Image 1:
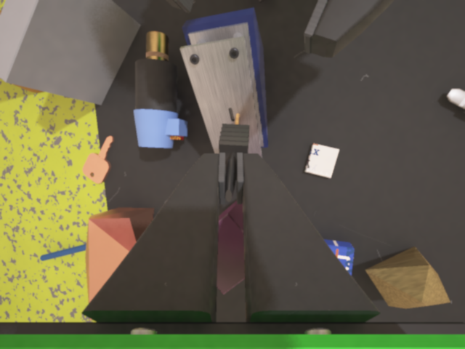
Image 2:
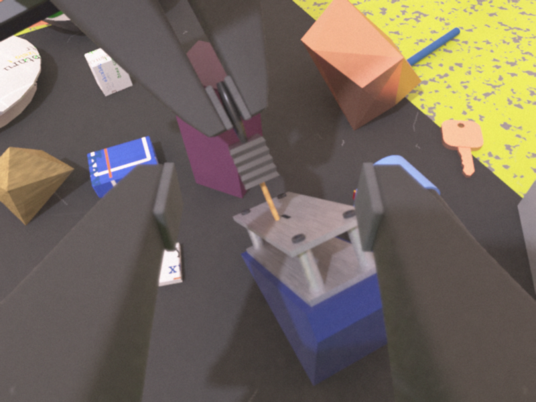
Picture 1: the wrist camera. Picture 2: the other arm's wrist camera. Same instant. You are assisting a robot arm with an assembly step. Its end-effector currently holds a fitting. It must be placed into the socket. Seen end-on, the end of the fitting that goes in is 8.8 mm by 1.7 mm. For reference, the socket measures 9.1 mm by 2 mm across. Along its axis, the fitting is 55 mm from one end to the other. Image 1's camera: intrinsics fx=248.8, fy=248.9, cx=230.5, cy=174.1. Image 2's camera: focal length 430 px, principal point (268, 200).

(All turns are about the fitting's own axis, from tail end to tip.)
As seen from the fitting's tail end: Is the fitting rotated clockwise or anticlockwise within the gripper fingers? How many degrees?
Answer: Clockwise, 0.3°
